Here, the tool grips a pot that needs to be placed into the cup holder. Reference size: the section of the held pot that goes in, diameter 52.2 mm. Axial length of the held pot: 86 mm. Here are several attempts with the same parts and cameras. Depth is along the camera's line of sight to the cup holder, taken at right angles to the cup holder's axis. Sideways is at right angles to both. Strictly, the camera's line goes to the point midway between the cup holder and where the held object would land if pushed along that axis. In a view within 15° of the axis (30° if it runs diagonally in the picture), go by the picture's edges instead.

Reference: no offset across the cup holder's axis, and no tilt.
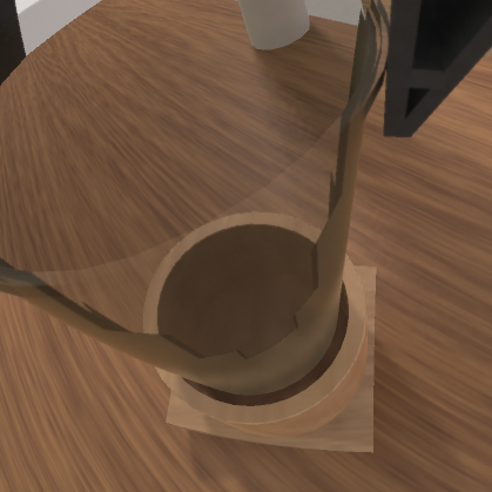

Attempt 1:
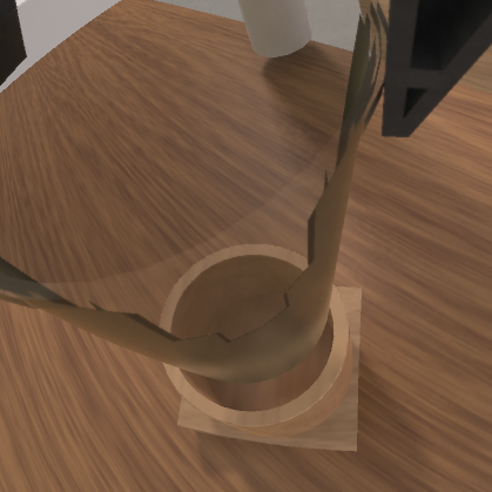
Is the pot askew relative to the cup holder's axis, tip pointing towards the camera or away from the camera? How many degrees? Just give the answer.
Away, 3°
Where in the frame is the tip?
(241, 296)
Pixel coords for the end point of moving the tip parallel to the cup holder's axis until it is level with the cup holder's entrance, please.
(259, 324)

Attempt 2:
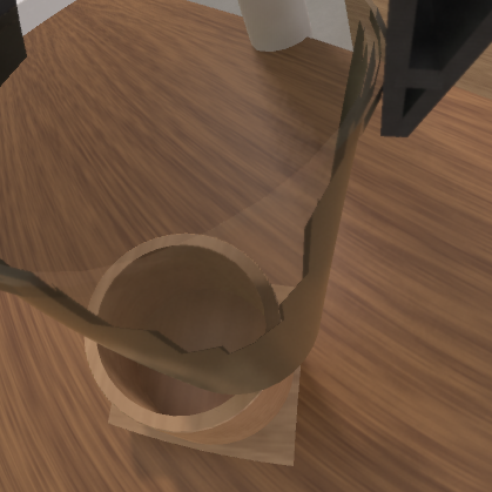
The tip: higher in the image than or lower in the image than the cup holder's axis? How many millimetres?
Higher, 6.5 mm
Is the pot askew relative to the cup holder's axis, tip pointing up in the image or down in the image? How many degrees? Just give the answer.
0°
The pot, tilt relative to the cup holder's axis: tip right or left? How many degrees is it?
0°
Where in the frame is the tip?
(232, 306)
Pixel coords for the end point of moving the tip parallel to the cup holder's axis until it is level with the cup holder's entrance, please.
(238, 318)

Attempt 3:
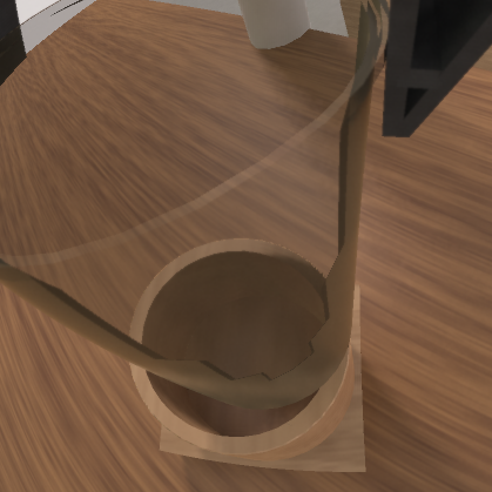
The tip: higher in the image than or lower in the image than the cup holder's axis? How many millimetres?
Higher, 5.6 mm
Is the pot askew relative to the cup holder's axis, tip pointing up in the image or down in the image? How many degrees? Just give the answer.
Down, 3°
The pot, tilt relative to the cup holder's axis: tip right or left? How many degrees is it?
Right, 3°
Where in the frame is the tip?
(259, 319)
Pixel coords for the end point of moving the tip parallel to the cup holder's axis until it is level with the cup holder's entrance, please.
(262, 323)

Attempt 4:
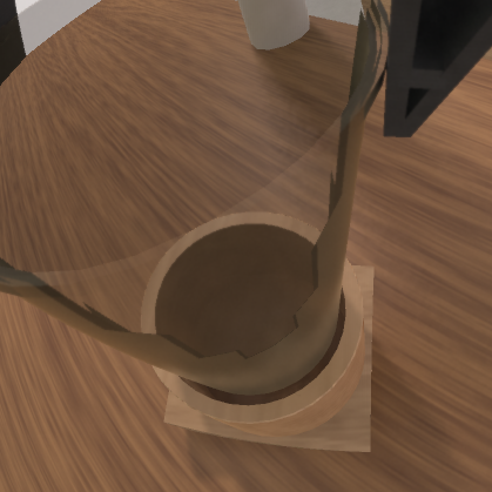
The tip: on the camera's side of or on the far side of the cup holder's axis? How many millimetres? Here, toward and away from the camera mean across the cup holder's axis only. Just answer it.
Camera's side, 0.6 mm
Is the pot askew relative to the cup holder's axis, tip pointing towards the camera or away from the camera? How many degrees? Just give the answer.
0°
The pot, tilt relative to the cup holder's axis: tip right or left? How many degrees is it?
0°
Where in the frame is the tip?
(248, 306)
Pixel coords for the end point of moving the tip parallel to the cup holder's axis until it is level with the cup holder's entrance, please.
(248, 306)

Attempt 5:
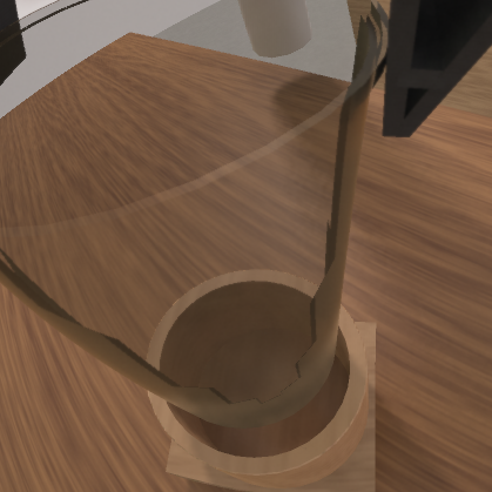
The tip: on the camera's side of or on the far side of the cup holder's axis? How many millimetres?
Far side, 2.5 mm
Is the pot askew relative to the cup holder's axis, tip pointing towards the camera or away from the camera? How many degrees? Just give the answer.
0°
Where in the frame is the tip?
(242, 338)
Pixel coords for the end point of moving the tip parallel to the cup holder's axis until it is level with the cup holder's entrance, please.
(250, 353)
